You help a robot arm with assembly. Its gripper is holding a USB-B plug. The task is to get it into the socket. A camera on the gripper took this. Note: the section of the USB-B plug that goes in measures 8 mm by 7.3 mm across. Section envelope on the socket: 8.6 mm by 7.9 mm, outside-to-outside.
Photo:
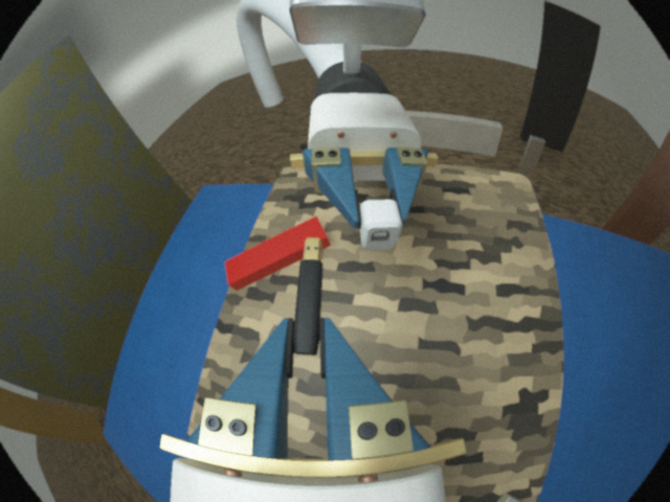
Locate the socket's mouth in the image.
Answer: [380, 235]
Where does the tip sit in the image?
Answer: [313, 242]
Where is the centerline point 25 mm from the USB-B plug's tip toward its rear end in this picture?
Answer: [309, 291]
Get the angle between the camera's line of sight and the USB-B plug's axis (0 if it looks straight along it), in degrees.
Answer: 57
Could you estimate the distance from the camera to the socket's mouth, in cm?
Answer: 12.0 cm
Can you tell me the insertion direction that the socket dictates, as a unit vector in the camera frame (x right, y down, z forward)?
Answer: [-0.04, -0.85, 0.52]
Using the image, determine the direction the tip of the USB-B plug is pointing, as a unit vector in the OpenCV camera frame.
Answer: [0.03, -0.86, 0.51]
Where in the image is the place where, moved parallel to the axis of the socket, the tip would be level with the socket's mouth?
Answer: [313, 235]
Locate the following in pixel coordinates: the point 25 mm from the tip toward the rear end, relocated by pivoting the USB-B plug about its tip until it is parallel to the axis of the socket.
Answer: [313, 291]
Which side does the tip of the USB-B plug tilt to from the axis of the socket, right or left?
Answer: right
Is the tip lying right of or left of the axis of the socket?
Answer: left
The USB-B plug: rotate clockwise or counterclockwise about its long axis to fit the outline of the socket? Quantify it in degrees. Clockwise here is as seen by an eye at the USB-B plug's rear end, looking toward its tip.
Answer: 2° counterclockwise
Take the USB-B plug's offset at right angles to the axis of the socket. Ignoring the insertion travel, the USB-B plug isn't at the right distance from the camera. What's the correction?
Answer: Move it farther from the camera.
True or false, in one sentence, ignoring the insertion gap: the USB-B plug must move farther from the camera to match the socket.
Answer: True, it must move farther from the camera.
